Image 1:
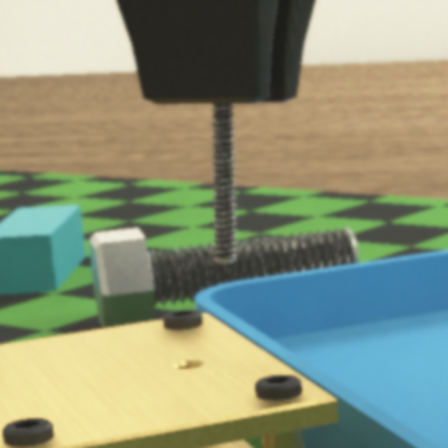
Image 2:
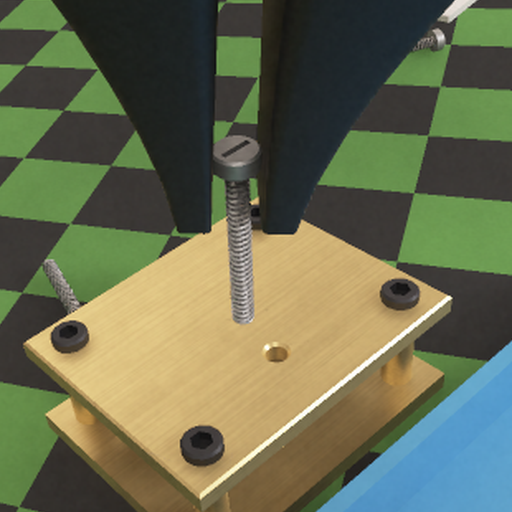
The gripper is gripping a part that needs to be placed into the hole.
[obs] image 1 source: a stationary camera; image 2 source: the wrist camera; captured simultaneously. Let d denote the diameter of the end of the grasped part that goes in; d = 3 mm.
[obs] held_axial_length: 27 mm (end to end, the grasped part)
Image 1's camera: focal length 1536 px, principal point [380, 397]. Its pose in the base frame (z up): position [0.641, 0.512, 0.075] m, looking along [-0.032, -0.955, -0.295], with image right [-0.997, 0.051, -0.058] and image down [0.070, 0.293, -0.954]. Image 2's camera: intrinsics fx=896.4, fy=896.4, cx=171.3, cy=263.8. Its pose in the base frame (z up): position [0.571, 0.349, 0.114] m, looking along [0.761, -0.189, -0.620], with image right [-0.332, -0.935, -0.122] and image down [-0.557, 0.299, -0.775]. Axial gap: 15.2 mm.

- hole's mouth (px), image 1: [188, 364]
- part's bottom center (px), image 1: [225, 260]
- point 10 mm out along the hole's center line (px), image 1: [181, 291]
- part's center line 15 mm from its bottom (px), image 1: [223, 141]
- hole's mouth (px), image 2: [276, 352]
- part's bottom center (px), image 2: [243, 317]
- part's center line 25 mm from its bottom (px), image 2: [236, 159]
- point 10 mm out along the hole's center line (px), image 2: [273, 301]
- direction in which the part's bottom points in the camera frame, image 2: [0.08, 0.74, 0.67]
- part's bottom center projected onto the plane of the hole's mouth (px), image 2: [251, 396]
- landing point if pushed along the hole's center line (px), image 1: [235, 375]
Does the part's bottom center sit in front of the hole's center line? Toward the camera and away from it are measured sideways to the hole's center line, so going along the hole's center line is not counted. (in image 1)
yes
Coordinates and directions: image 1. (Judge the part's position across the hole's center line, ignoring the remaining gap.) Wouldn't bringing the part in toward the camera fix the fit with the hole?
No
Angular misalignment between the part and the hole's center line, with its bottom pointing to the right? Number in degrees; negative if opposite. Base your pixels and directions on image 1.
-4
